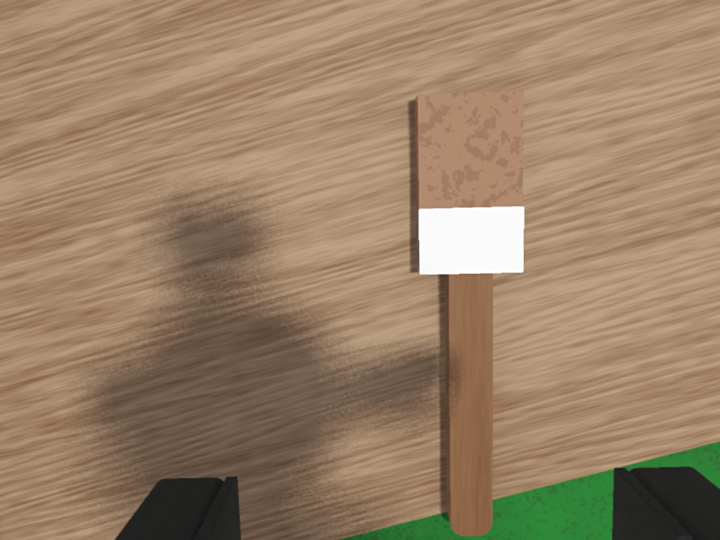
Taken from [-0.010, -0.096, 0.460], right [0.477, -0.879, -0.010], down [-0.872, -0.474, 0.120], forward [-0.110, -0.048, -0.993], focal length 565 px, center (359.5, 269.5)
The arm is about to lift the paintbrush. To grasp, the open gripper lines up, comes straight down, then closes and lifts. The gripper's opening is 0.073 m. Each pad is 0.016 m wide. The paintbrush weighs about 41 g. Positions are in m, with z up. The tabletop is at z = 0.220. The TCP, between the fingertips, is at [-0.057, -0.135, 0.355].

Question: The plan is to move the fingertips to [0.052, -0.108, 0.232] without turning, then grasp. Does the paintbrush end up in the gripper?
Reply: No

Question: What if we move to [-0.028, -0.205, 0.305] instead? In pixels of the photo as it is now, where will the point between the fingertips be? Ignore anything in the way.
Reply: [671, 438]

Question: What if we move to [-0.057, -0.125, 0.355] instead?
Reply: [381, 486]
